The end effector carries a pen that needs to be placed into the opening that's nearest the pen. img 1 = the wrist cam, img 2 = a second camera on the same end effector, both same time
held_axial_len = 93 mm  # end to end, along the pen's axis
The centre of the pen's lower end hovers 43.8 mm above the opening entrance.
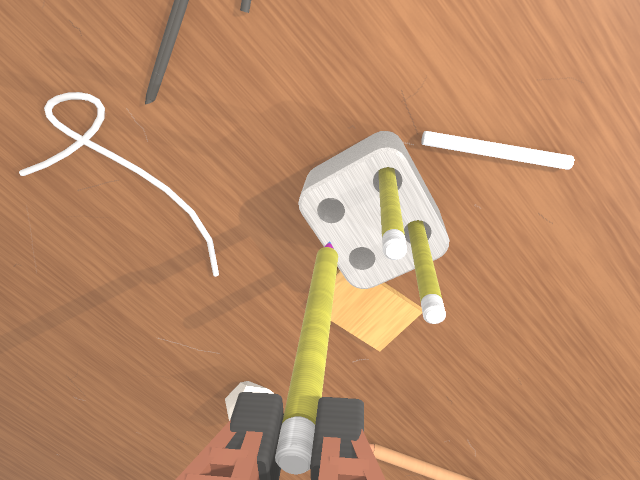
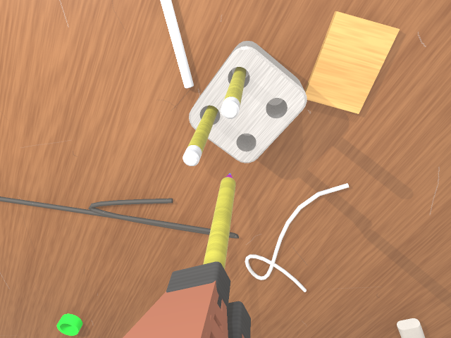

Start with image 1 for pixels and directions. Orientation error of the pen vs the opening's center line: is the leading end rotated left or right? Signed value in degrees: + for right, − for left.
0
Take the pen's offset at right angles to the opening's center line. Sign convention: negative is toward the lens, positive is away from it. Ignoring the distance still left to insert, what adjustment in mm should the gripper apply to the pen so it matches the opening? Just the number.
7
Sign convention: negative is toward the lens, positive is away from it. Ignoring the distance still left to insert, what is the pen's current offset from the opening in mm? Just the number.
-7
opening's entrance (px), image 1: [330, 210]
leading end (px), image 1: [329, 242]
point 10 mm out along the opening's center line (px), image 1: [329, 219]
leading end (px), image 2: [229, 173]
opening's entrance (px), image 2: [246, 142]
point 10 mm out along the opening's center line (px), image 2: [245, 148]
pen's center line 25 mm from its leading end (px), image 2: [225, 199]
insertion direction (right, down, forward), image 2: [0.11, -0.47, 0.88]
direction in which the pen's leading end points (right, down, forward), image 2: [0.11, -0.47, 0.88]
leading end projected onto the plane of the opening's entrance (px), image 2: [235, 142]
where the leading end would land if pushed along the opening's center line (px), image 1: [336, 197]
